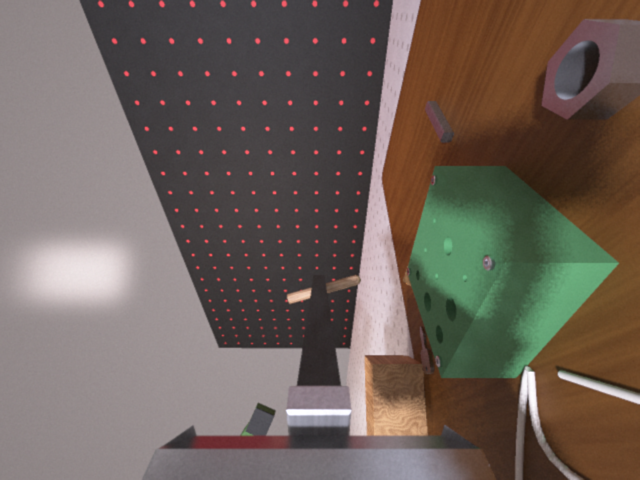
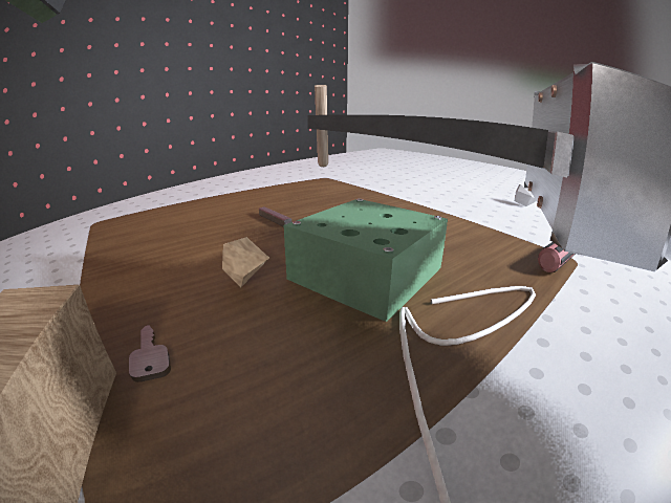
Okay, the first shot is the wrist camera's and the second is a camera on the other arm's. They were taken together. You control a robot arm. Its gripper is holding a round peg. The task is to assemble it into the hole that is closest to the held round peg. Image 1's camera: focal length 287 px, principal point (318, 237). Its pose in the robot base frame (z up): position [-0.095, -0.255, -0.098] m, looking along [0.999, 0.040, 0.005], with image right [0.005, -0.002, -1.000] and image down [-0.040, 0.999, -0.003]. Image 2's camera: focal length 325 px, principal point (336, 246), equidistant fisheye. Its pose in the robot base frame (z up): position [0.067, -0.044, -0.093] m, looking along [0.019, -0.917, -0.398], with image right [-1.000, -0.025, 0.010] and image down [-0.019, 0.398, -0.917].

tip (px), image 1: (360, 278)
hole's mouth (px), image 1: (417, 275)
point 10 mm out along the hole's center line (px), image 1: (401, 275)
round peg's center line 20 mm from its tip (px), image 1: (328, 287)
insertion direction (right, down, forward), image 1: [1.00, 0.00, -0.01]
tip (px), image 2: (323, 166)
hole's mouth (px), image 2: (322, 225)
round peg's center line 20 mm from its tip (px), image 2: (322, 132)
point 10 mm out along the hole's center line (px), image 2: (321, 208)
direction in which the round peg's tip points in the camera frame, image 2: [0.01, 0.77, 0.64]
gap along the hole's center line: 3.5 cm
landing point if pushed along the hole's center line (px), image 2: (323, 226)
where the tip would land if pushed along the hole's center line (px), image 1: (418, 279)
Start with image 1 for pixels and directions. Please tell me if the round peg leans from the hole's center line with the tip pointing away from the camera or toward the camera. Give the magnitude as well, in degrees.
4° toward
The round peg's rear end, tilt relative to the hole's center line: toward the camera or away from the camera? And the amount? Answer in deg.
4° away
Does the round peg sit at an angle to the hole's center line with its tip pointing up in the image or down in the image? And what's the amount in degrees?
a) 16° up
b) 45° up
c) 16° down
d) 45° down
a
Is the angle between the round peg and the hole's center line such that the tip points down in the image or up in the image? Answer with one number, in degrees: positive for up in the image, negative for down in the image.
16
